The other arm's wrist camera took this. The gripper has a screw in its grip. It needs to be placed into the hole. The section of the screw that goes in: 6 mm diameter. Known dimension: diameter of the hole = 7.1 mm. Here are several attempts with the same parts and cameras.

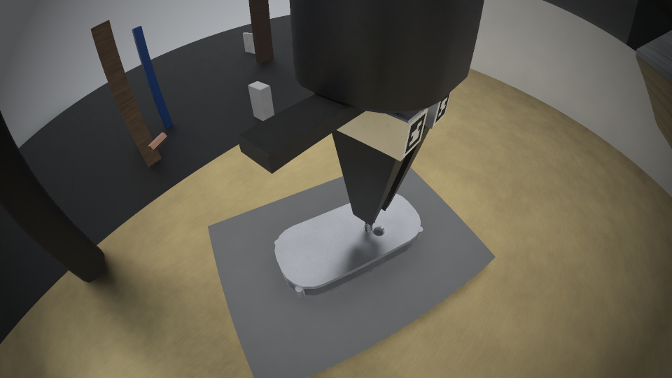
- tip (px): [367, 229]
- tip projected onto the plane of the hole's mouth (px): [367, 229]

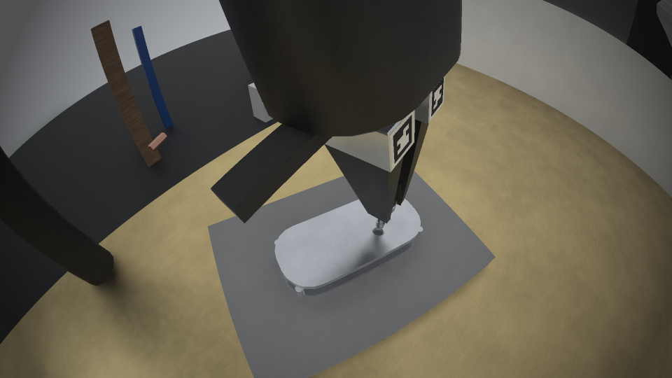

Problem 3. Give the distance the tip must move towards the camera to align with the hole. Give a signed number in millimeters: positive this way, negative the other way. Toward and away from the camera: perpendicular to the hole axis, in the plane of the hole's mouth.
+0.3
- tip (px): [379, 225]
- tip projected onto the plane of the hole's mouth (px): [378, 230]

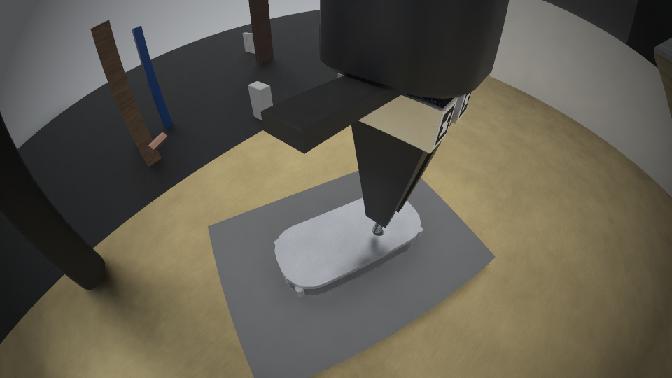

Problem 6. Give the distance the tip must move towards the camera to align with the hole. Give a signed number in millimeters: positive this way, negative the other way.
-4.0
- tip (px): [376, 229]
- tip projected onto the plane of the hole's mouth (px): [375, 234]

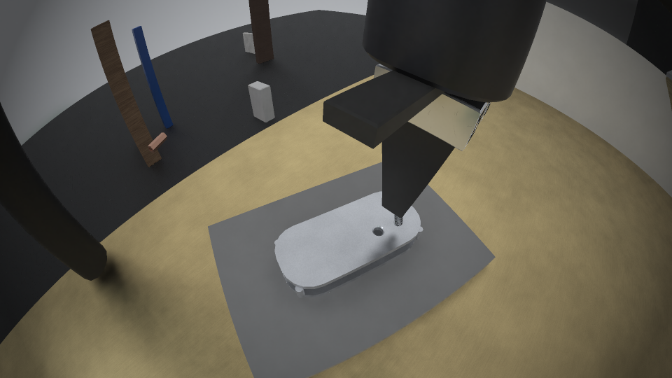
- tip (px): [398, 223]
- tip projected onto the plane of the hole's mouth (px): [395, 230]

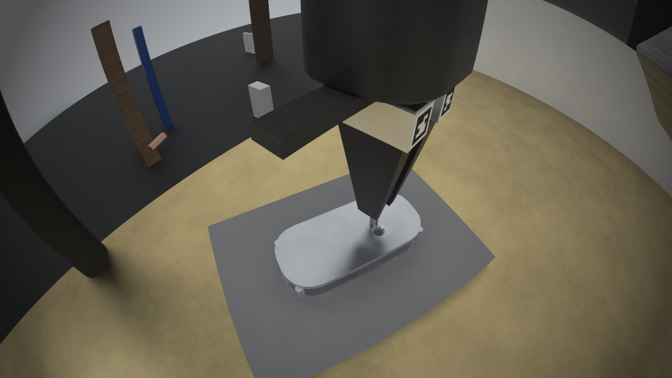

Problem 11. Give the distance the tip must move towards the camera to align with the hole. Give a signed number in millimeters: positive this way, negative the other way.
+1.8
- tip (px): [373, 225]
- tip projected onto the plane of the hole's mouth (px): [372, 227]

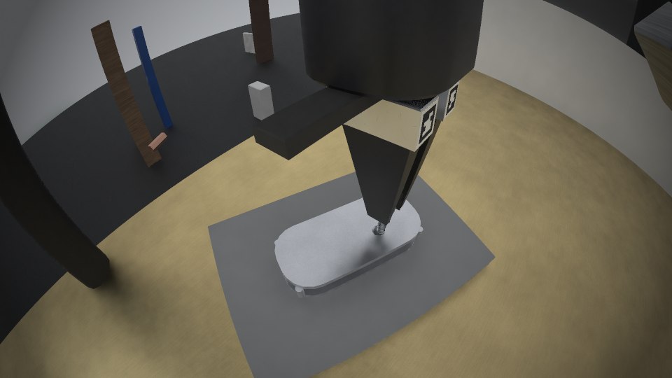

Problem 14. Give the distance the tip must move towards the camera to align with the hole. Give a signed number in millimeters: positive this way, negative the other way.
-1.0
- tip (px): [380, 230]
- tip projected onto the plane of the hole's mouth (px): [380, 232]

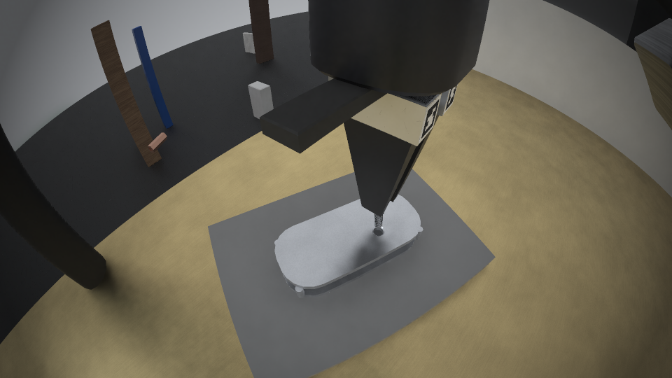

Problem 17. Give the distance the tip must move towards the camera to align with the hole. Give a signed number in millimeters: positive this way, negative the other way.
+1.1
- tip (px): [378, 224]
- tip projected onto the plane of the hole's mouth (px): [377, 229]

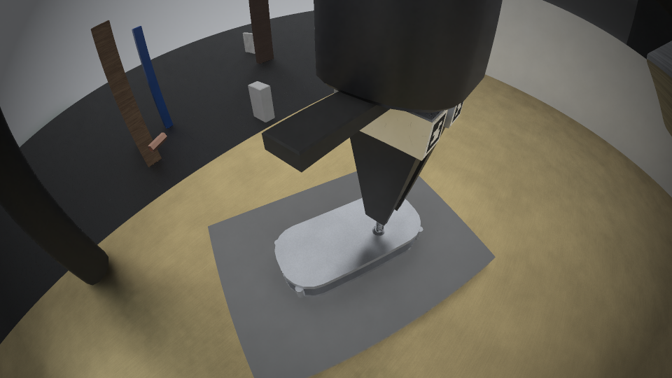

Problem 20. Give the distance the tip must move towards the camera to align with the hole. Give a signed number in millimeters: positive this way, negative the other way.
0.0
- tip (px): [378, 229]
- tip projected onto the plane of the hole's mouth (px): [378, 230]
